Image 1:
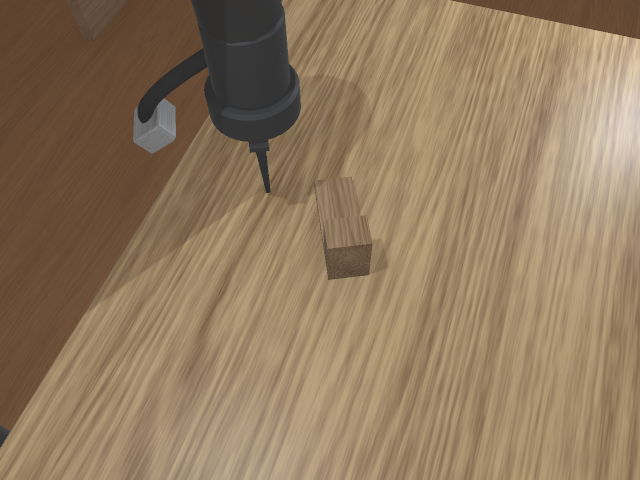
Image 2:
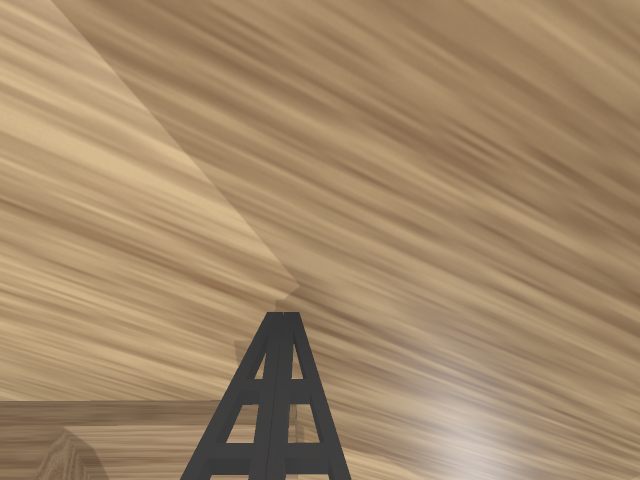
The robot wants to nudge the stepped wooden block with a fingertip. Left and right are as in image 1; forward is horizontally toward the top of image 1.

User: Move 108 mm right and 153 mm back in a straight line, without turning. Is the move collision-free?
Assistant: No
